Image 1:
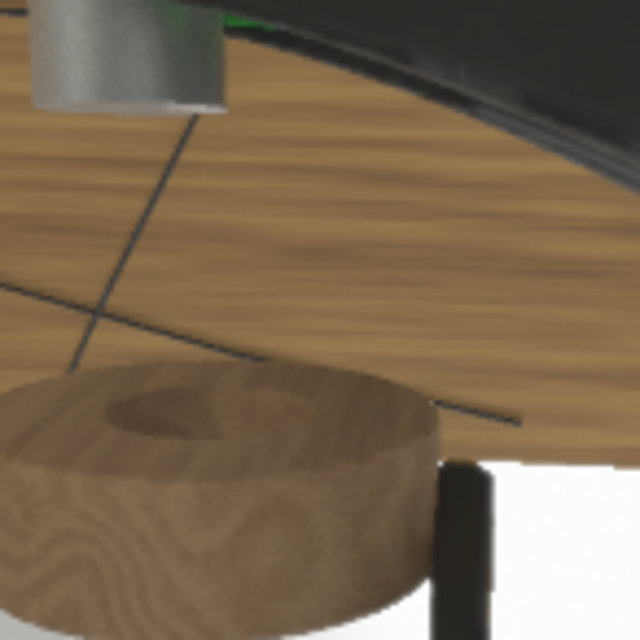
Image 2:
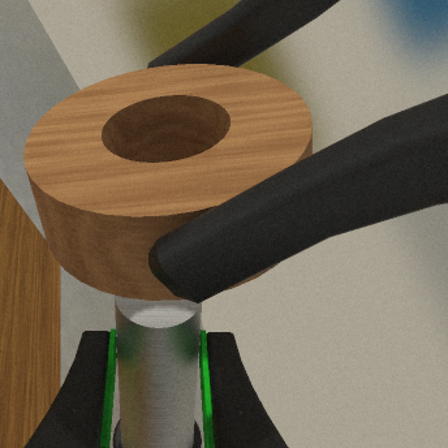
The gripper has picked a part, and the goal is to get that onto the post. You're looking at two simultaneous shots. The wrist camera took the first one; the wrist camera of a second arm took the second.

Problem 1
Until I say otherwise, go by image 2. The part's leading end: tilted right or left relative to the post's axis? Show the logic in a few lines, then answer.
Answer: Leading end at [176, 203]
10 mm back along its center line: [168, 145]
If it were straight, that would be at [178, 146]
The difference has a component of 9.8 px left
At about 7.34 px/mm, that's 9.8 / 7.34 = 1.3 mm
Its rear end leans asin(1.3 / 10) = 7° that way, so its leading end points right
=> Right
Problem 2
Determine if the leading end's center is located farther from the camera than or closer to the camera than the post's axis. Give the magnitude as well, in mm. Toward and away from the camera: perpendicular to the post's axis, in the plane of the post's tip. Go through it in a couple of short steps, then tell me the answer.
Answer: Image 2: leading end at [176, 203], post at [158, 292]
Image 1: leading end at [210, 410], post at [131, 108]
Let g be the gap along the axis, d the offset away from image 2's camera, and s the offset to the right in image 2
s ≈ 2.6 mm
In image 2 it looks 12.6 mm out along the axis: 0.68 g + 0.73 d - 0.01 s = 12.6
In image 1 it looks 24.7 mm out along the axis: 1.0 g + 0.01 d - 0.07 s = 24.7
Solving: g = 24.9 mm, d = -5.9 mm
=> Closer, 5.9 mm
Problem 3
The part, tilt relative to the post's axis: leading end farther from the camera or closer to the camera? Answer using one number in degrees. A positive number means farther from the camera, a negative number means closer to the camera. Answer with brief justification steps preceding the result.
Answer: If it were straight, the part would be seen about 51° from end-on
It's seen about 53° from end-on
Its rear end leans 53 - 51 = 2° farther from the camera, so its leading end points closer to the camera
=> -2
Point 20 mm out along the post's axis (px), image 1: [141, 349]
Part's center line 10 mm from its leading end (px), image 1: [213, 523]
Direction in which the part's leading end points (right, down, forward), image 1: [0.03, -0.96, -0.29]
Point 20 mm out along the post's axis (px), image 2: [159, 203]
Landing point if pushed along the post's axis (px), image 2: [173, 320]
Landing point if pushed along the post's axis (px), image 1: [199, 106]
